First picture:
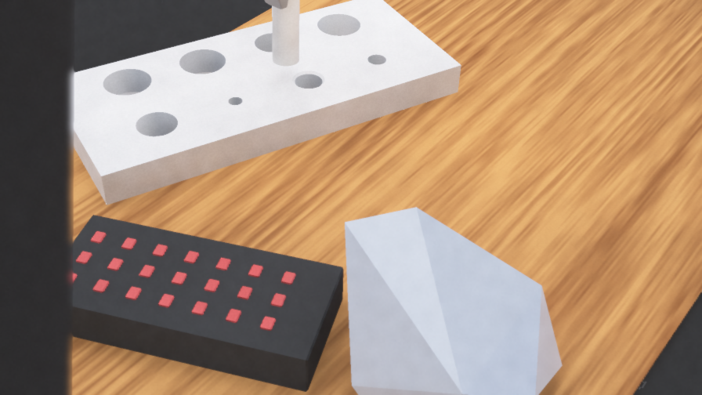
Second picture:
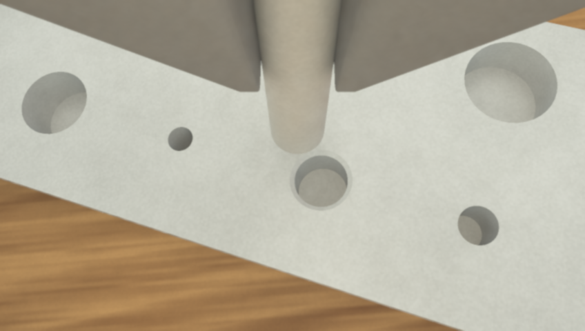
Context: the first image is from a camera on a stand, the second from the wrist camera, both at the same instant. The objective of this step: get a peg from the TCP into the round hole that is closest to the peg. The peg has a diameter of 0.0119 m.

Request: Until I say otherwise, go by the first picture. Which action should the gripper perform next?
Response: Swing the peg's upper end 6° toward the camera, pivoting on its tip. Shift the peg 10.1 mm right and 3.4 mm toward the camera. Then push it straight in.
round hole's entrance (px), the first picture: (308, 79)
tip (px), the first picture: (285, 60)
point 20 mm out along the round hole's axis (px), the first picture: (308, 41)
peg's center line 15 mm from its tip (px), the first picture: (285, 29)
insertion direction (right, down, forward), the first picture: [-0.03, 0.76, 0.65]
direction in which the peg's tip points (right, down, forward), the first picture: [-0.04, 0.82, 0.57]
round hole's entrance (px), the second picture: (320, 179)
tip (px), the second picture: (297, 129)
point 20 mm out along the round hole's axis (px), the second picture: (316, 153)
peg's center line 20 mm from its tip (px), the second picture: (297, 83)
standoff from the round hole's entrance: 8.2 mm
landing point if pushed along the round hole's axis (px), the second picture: (300, 141)
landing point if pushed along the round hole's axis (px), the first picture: (286, 75)

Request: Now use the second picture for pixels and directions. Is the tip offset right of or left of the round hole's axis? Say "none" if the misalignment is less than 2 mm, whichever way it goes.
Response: left

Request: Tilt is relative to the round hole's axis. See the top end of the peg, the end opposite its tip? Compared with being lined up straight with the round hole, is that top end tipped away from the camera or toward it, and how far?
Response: Away from the camera, 2 degrees.

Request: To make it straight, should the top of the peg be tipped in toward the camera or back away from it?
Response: It should be tipped 2 degrees in toward the camera.

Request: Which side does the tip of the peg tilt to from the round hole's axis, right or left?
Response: left

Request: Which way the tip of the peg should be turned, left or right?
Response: It should be turned to the right.
